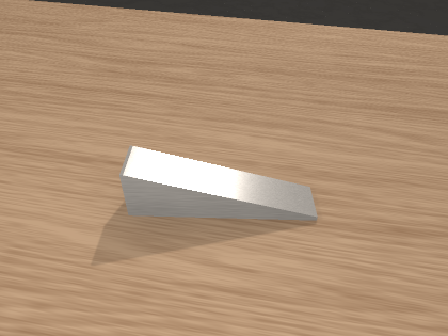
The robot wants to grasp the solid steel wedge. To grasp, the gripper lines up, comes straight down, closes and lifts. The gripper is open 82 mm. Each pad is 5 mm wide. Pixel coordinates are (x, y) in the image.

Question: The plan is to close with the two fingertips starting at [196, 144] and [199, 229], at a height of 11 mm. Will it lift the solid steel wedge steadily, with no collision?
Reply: Yes.
